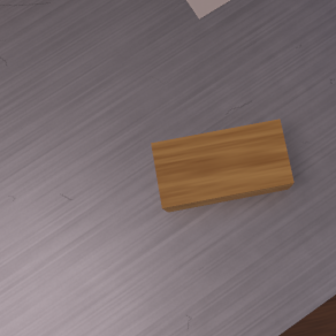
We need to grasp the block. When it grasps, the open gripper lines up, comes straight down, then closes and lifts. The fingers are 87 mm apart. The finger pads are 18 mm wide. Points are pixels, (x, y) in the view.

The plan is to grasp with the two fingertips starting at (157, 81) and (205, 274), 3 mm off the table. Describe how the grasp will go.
It's held firmly, and lifts cleanly.
